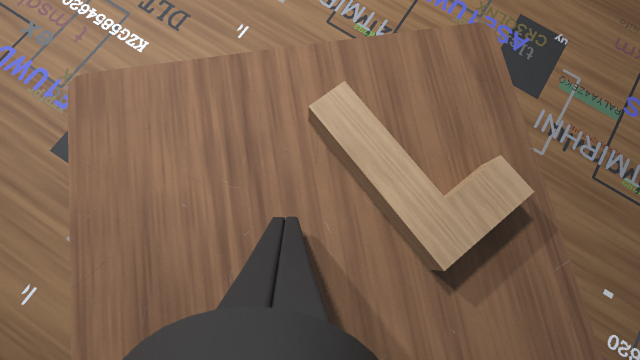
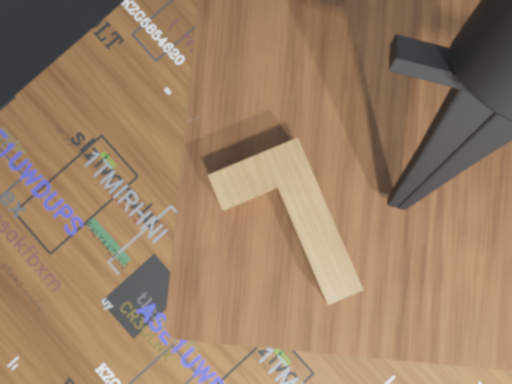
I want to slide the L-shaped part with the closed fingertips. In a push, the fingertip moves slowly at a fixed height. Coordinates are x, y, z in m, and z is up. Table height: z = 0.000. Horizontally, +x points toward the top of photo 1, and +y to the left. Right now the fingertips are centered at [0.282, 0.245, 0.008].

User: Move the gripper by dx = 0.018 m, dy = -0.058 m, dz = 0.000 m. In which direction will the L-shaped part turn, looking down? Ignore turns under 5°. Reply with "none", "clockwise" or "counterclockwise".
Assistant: none
